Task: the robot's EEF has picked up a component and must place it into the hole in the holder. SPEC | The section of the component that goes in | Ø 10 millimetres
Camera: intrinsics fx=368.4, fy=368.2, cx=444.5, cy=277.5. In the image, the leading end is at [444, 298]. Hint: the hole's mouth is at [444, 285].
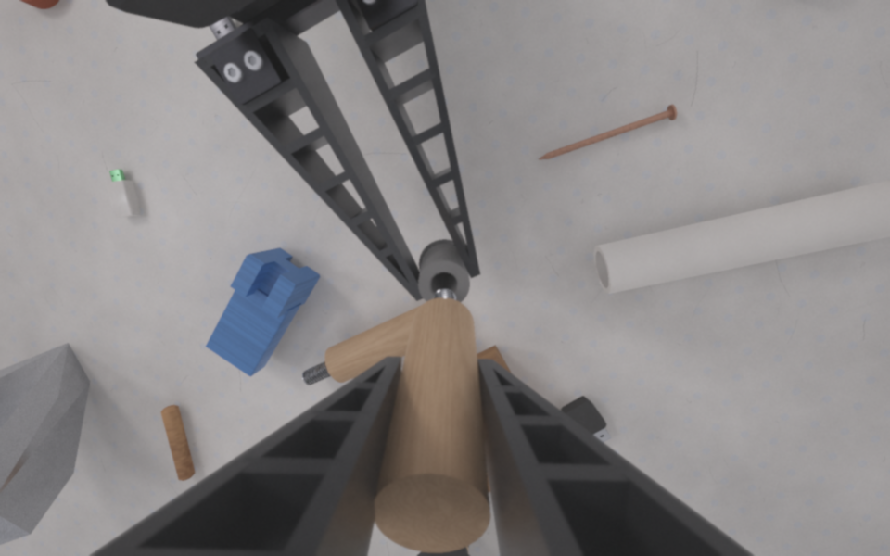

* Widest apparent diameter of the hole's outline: 27 px
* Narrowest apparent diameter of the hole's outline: 24 px
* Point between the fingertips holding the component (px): [439, 376]
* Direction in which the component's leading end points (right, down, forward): [0.03, -0.39, 0.92]
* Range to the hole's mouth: 15.5 cm
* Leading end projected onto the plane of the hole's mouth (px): [444, 296]
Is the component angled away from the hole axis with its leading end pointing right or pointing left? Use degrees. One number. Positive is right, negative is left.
1
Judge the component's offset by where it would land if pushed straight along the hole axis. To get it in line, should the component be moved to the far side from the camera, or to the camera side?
To the camera side, 5.5 mm.
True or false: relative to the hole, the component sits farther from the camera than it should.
True
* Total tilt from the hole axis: 1 degree
